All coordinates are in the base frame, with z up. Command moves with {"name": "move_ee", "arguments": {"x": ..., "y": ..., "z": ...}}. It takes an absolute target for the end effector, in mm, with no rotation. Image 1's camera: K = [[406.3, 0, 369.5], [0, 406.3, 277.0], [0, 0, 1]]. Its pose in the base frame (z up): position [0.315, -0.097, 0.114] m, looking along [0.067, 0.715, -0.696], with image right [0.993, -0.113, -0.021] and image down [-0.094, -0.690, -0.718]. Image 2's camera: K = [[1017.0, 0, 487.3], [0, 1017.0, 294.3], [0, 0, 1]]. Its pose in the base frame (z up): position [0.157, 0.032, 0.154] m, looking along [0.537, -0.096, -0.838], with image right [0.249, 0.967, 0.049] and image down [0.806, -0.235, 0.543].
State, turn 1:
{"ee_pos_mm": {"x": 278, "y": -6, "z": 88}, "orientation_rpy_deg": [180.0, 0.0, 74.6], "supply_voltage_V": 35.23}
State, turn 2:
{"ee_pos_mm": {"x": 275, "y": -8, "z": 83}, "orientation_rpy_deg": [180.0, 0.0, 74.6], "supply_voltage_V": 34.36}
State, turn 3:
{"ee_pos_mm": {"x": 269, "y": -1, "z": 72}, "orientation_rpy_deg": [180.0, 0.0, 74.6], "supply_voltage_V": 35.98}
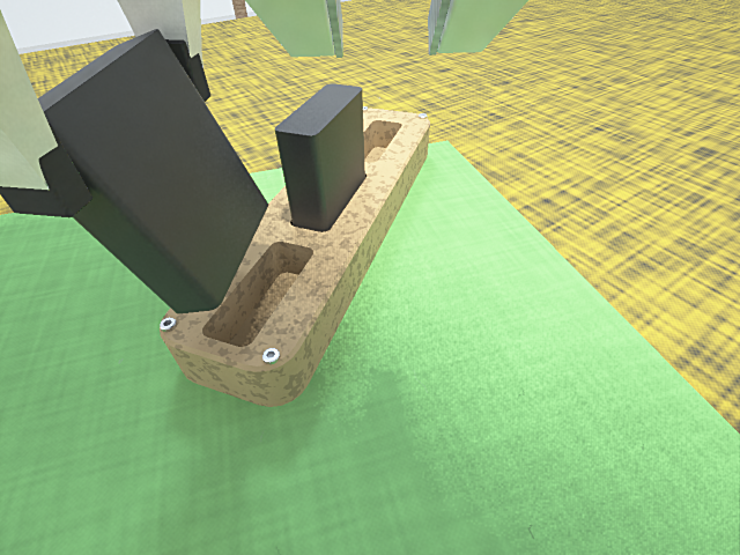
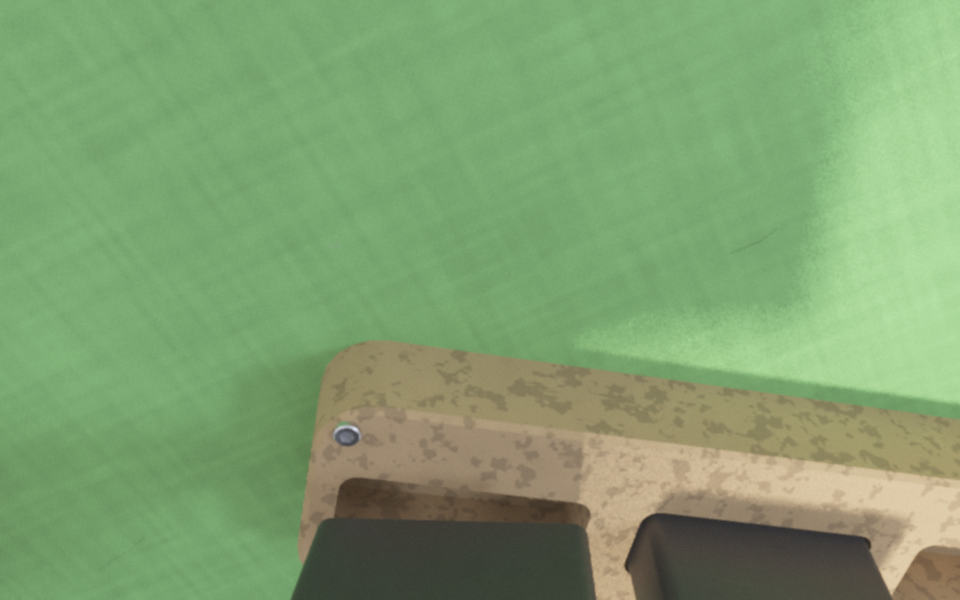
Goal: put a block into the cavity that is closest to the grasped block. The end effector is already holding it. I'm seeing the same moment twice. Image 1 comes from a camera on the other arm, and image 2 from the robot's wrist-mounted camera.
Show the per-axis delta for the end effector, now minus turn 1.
{"x": -9, "y": 5, "z": -16}
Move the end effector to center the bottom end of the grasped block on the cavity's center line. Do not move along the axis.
{"name": "move_ee", "arguments": {"x": 277, "y": -1, "z": 72}}
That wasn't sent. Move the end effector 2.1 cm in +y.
{"name": "move_ee", "arguments": {"x": 269, "y": 20, "z": 72}}
